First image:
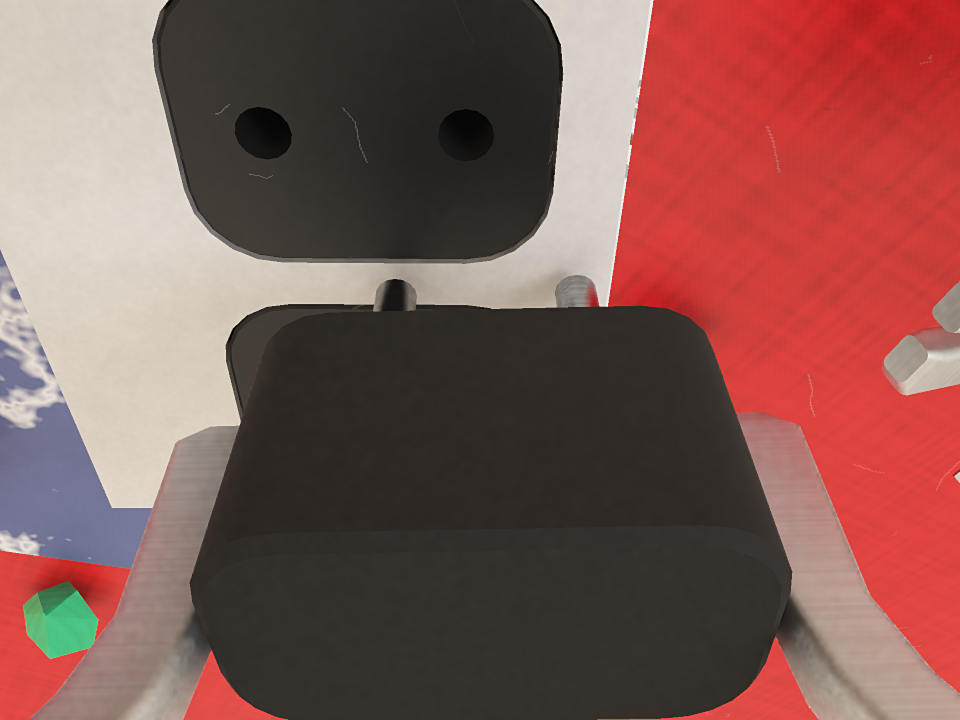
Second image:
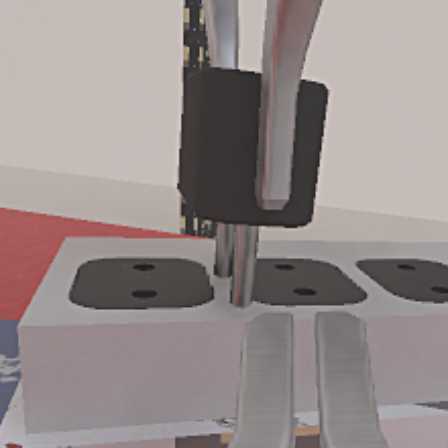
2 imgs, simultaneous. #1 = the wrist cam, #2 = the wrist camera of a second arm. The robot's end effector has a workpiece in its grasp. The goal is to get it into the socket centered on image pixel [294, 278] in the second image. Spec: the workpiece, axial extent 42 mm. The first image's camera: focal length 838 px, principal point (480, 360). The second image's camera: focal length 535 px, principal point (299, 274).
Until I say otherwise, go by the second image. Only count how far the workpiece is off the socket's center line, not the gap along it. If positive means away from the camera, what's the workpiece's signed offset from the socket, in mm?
-15 mm
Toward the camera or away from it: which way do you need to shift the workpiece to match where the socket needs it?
Away
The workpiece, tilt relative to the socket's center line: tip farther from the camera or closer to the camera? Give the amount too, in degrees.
closer, 1°
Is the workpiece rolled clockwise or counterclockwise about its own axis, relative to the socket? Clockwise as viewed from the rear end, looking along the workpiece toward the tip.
counterclockwise
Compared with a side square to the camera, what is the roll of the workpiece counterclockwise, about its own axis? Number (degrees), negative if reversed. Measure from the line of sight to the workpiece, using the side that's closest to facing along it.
+13
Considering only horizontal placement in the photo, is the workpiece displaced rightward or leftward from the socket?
It's displaced leftward.
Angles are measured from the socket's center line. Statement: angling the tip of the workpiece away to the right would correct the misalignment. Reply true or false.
true
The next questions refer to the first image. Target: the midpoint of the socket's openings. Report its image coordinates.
(364, 134)
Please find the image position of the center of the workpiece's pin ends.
(485, 291)
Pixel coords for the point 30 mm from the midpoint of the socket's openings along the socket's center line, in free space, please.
(324, 340)
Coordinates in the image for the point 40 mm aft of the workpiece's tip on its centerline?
(490, 617)
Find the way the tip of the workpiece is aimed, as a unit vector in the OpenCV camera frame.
[0.00, -0.63, 0.78]
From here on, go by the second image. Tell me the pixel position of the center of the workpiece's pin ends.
(231, 289)
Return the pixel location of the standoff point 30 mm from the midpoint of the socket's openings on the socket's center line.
(304, 151)
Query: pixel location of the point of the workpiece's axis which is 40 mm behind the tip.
(249, 91)
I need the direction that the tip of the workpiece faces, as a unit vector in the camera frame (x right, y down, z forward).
[-0.12, 0.96, 0.27]
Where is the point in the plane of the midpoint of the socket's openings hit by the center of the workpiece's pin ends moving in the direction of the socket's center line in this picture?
(230, 296)
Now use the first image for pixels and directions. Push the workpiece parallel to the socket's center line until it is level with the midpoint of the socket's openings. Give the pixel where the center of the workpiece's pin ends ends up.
(485, 283)
